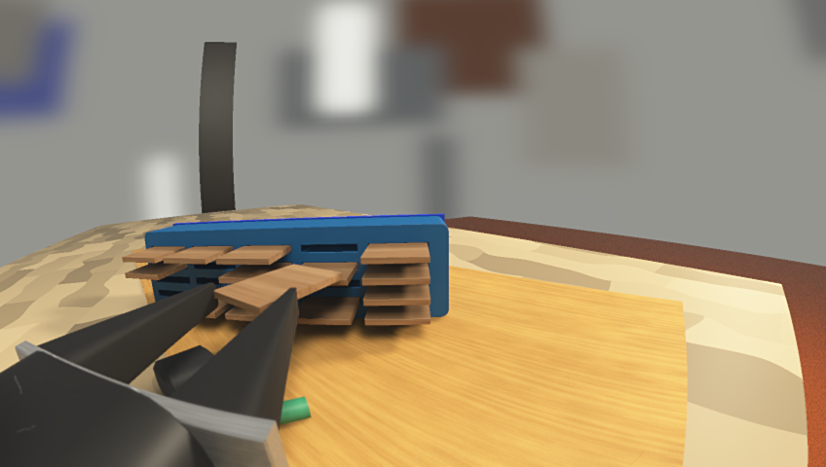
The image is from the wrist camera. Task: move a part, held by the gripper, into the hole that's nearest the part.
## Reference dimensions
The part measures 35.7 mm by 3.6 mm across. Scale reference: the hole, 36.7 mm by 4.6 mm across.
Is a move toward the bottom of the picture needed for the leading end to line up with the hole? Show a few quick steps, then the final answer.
Leading end at (317, 271), hole at (328, 248)
Gap along the axis ≈ 28.6 mm
Pushed straight in, it lands at (329, 259)
Its miss has a component of 10.6 px toward the bottom of the picture
Scale that way ≈ 1.56 px/mm
Offset = 10.6 / 1.56 = 6.8 mm
=> no

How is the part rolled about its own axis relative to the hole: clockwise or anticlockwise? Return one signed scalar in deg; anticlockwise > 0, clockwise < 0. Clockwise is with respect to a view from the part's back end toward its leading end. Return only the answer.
-1

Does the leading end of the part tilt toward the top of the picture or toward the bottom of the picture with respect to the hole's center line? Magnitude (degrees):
1 degree up

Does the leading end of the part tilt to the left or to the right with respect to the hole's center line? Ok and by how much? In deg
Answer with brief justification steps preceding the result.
Leading end at (317, 271)
50 mm back along its center line: (245, 297)
If it were straight, that would be at (285, 303)
The difference has a component of 43.6 px to the left
At about 2.07 px/mm, that's 43.6 / 2.07 = 21.1 mm
Its back end leans asin(21.1 / 50) = 25° that way, so its leading end points to the right
=> 25 degrees right
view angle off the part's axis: 44 degrees
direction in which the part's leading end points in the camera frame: [0.42, -0.15, 0.89]
